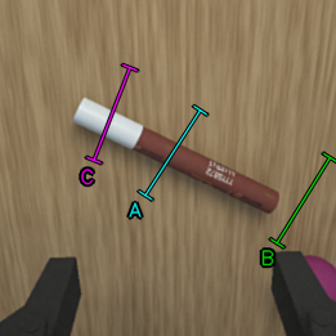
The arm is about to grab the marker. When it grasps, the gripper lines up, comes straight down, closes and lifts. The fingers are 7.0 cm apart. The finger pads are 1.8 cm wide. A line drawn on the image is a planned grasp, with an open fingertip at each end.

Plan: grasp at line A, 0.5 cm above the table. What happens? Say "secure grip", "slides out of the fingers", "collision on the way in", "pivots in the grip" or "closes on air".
secure grip
